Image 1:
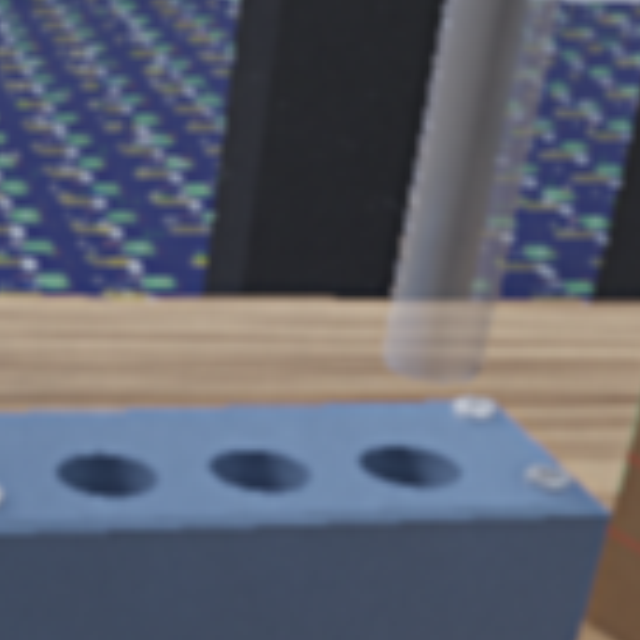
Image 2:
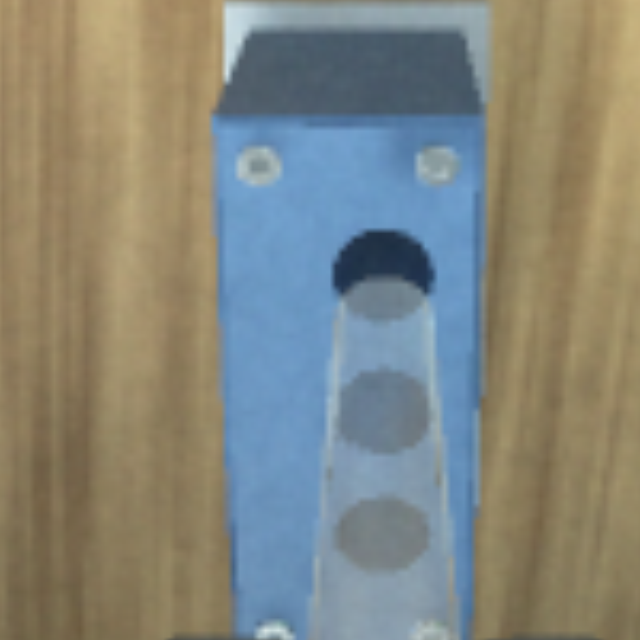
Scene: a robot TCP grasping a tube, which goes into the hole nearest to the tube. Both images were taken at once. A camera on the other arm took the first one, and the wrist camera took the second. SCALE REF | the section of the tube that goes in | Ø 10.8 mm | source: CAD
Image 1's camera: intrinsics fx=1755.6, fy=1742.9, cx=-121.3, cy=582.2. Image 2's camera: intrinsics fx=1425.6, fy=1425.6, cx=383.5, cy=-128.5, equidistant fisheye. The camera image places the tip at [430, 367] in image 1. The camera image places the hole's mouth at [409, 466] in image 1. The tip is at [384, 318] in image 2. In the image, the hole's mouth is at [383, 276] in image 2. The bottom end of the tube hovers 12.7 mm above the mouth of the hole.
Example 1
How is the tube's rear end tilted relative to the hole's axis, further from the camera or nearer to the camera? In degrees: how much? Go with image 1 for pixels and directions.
0.0°
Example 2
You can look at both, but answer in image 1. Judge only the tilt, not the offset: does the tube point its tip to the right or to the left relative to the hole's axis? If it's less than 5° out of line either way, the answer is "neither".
neither
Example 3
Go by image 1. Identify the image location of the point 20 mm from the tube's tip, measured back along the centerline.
[464, 197]
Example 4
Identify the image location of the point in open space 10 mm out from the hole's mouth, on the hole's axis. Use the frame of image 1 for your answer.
[425, 388]
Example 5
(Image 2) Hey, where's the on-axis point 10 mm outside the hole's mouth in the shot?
[382, 310]
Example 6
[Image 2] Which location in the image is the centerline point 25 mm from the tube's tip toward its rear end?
[384, 426]
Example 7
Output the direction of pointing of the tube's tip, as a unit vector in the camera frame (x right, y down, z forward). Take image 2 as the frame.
[0.00, -0.11, 0.99]
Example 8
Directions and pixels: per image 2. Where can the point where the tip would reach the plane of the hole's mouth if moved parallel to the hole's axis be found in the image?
[384, 275]
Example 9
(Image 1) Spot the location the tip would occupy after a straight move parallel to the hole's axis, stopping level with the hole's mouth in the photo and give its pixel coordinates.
[411, 466]
